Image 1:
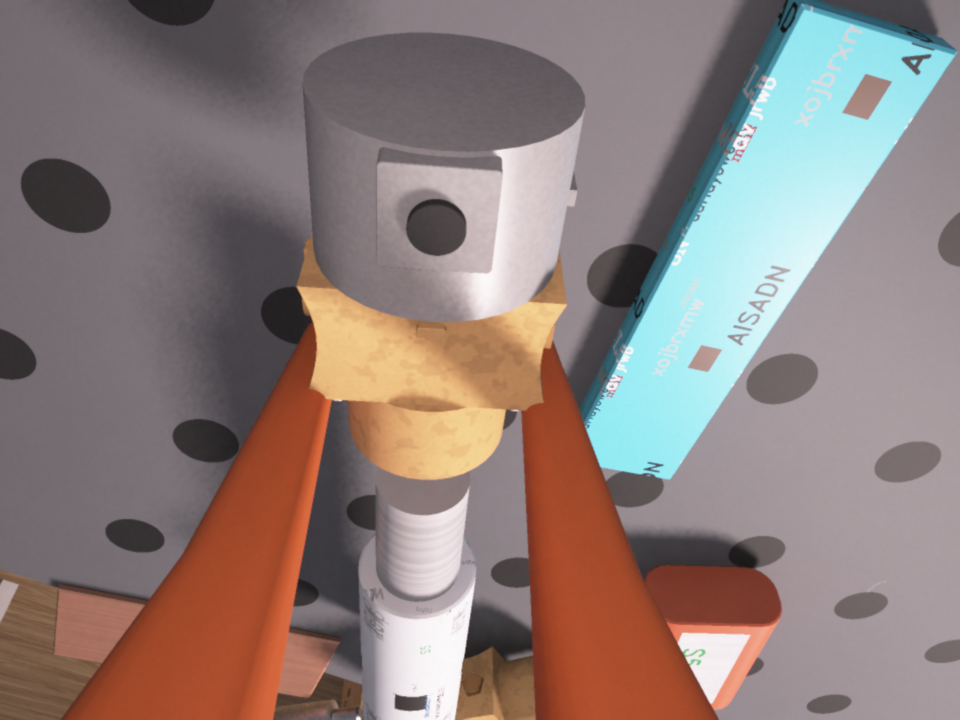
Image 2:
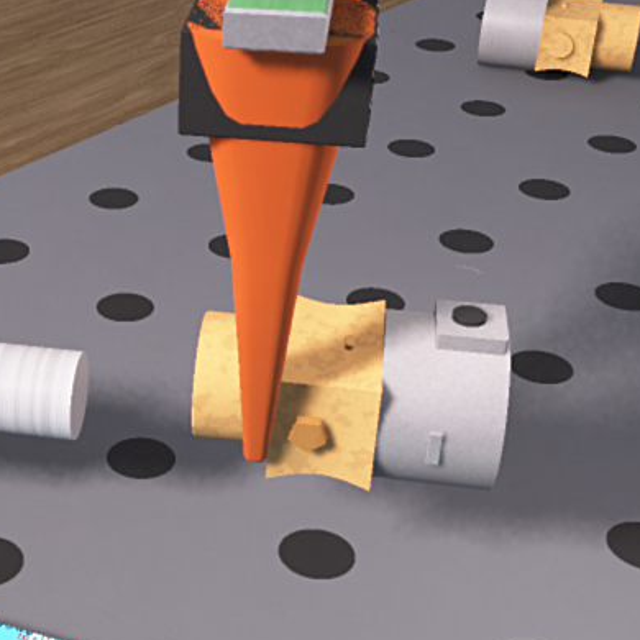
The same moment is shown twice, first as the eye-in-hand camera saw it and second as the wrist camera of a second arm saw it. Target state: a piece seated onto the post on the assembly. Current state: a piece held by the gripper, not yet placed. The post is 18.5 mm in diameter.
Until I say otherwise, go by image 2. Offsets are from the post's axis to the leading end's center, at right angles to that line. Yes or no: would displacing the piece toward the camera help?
No

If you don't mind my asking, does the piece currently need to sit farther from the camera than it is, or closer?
farther

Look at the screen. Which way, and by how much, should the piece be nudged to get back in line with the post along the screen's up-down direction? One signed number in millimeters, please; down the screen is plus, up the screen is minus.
+7.2 mm
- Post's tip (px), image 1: (423, 476)
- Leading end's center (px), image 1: (426, 420)
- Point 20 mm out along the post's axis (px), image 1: (427, 404)
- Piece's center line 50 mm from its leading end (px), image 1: (442, 141)
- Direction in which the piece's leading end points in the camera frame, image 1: [-0.09, 0.74, 0.67]
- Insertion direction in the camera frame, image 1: [-0.09, 0.74, 0.67]
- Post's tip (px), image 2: (79, 395)
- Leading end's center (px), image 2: (201, 373)
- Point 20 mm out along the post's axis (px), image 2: (174, 406)
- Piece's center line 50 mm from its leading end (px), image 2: (458, 401)
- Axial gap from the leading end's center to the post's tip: 25.1 mm
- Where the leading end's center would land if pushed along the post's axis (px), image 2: (78, 360)
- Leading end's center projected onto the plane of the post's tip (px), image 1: (421, 513)

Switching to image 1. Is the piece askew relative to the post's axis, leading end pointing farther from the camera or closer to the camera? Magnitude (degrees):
0.0 degrees
